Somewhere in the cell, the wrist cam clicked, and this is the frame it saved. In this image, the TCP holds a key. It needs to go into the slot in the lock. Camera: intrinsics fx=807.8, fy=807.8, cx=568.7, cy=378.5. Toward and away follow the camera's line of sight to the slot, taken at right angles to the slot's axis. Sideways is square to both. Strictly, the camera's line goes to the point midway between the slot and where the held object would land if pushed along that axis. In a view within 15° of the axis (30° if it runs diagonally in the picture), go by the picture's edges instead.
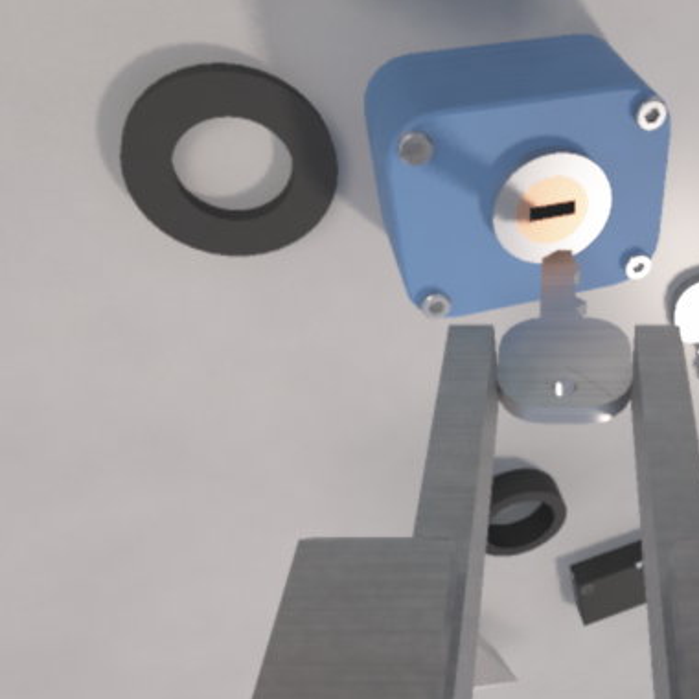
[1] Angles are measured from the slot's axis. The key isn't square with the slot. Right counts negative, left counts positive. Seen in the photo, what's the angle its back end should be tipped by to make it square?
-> -17°

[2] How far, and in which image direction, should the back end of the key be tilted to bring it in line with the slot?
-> 17° to the right

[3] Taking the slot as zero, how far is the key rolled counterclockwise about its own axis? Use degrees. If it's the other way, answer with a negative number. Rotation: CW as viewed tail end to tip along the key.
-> 1

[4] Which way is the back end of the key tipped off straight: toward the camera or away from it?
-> The back end is tipped toward the camera.

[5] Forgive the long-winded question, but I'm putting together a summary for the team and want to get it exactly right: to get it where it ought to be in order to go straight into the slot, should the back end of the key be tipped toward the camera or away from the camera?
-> Away

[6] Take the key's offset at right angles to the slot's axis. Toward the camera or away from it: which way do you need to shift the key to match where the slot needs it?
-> Toward
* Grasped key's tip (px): (565, 254)
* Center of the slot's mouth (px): (552, 210)
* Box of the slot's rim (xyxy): [529, 199, 576, 222]
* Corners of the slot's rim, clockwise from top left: (529, 207), (576, 199), (575, 214), (529, 222)
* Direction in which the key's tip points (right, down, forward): [0.00, -0.68, 0.73]
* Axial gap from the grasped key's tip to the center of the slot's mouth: 6.9 mm
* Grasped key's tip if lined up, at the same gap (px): (564, 229)
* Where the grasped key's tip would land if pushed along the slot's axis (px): (554, 235)
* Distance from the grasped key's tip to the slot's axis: 5.8 mm
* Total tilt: 19°
